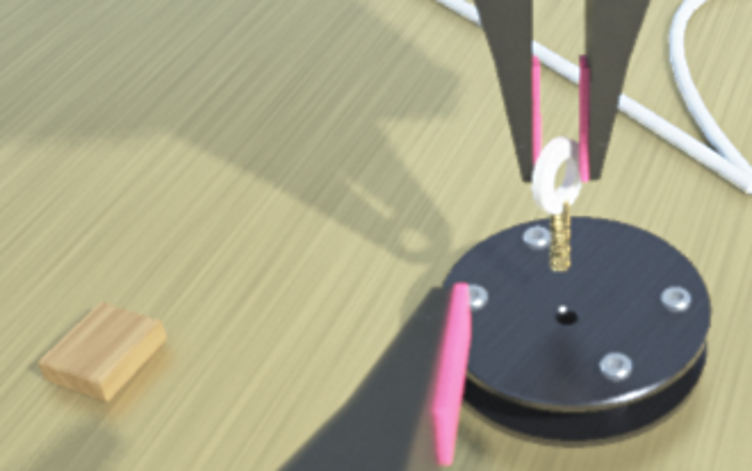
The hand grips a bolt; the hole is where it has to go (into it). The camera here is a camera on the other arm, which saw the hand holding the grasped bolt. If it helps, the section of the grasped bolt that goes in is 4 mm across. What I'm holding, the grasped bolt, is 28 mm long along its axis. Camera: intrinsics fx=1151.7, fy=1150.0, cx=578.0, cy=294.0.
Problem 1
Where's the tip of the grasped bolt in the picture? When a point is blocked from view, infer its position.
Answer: (559, 266)
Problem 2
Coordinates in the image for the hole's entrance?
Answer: (567, 316)
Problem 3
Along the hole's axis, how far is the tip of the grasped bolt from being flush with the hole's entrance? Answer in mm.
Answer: 11 mm
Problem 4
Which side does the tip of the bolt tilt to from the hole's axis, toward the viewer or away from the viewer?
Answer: Toward
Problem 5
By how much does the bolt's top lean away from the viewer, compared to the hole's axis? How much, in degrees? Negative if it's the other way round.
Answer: 11
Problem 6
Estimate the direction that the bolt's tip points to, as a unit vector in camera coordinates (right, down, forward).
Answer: [0.00, 0.84, 0.54]
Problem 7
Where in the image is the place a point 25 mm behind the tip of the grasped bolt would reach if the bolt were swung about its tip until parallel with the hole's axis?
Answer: (558, 168)
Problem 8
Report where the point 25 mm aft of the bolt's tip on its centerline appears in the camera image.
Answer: (559, 155)
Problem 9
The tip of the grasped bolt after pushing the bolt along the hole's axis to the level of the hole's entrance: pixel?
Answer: (560, 304)
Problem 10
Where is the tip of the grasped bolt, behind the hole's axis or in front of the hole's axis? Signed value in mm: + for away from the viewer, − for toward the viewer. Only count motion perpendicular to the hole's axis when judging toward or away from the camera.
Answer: 4
